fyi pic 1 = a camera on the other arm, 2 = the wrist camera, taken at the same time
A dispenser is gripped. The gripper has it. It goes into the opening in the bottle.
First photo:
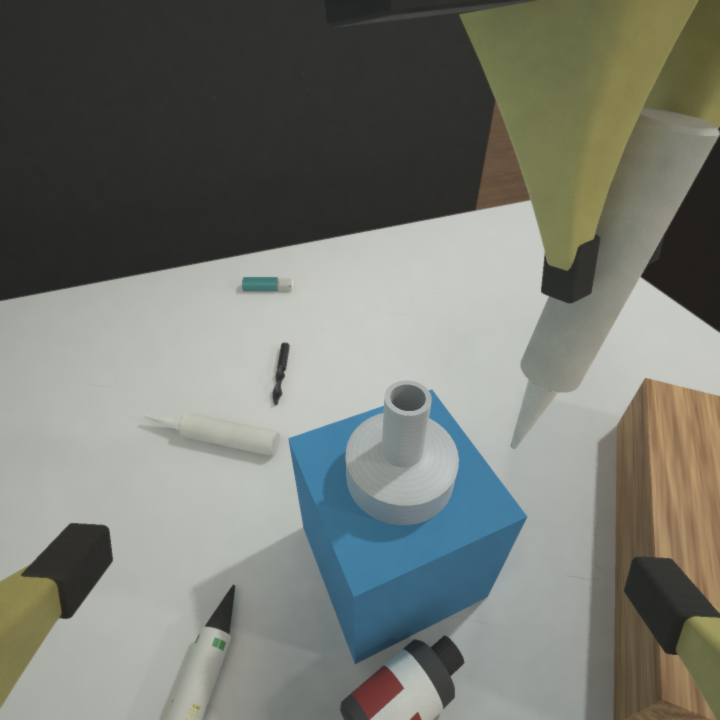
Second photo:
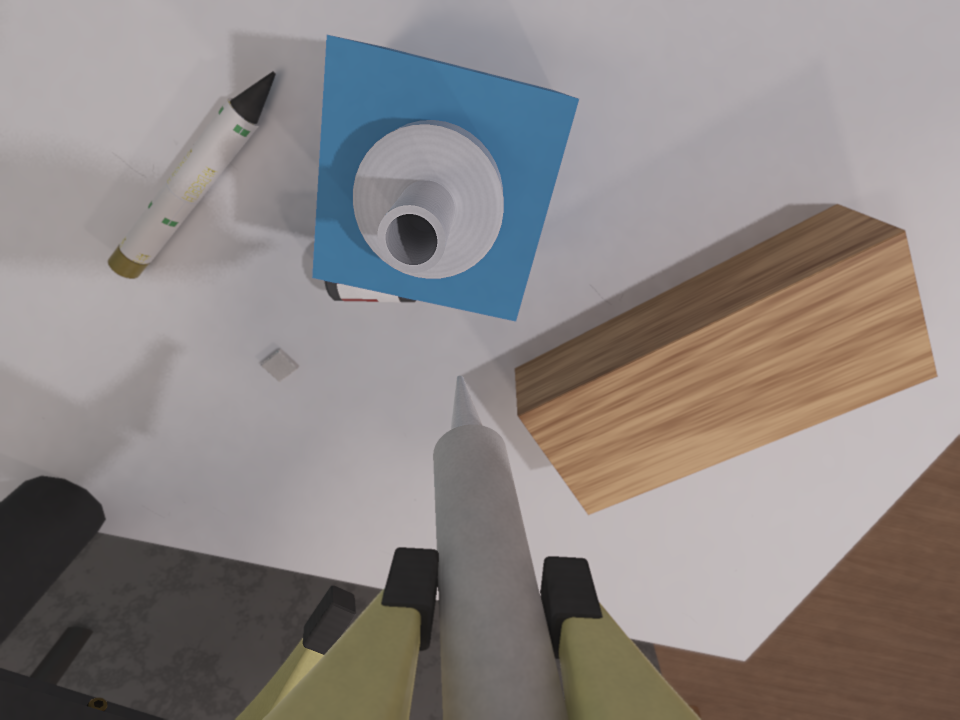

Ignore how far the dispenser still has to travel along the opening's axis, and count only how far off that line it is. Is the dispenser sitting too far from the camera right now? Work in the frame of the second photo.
Yes
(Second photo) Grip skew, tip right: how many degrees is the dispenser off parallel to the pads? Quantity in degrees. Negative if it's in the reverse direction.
-8
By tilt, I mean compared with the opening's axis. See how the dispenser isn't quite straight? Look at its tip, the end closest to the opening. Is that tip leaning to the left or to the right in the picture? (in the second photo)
Left
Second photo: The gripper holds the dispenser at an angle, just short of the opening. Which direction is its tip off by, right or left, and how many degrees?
Left, 8 degrees
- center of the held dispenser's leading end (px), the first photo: (513, 446)
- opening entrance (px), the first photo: (408, 397)
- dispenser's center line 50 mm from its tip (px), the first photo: (570, 329)
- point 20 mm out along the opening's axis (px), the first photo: (411, 360)
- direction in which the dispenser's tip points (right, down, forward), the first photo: [-0.12, 0.76, 0.63]
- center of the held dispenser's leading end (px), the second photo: (459, 378)
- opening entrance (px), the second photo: (411, 240)
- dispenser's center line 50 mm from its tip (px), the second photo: (476, 502)
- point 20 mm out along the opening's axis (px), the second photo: (398, 265)
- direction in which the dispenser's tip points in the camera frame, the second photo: [-0.10, -0.50, 0.86]
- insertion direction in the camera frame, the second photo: [0.03, -0.49, 0.87]
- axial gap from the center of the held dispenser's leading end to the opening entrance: 3.5 mm
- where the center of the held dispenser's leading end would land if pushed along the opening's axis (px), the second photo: (460, 372)
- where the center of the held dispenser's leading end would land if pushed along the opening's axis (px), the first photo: (511, 452)
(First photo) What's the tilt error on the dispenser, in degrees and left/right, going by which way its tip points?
5° left
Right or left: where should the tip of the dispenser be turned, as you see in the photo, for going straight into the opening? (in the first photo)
right
